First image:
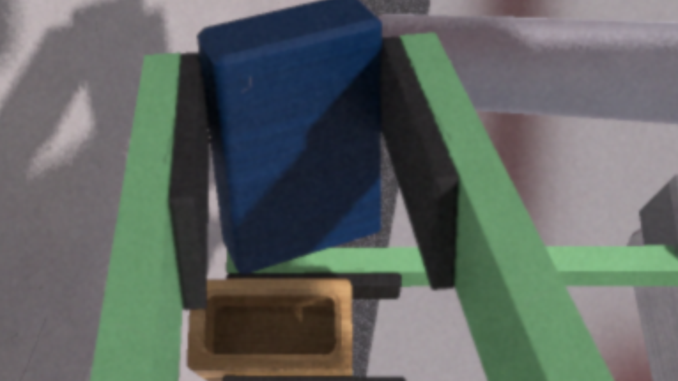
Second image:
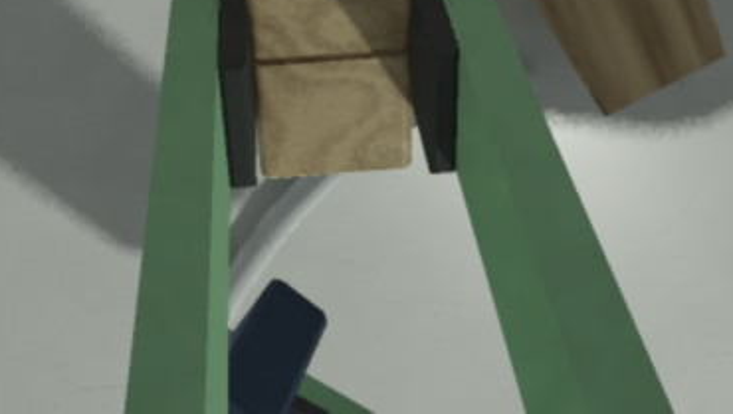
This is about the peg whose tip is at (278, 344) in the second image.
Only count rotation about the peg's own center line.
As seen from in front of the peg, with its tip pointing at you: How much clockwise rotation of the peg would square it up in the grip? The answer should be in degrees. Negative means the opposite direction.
-17
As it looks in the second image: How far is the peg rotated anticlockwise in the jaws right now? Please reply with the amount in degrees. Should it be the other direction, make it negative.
-17
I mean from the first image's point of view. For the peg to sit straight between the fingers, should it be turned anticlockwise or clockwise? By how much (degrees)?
Clockwise, 17°
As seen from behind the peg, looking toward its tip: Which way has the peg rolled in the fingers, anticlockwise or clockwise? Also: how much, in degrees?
Anticlockwise, 17°
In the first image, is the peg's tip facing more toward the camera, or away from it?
Away
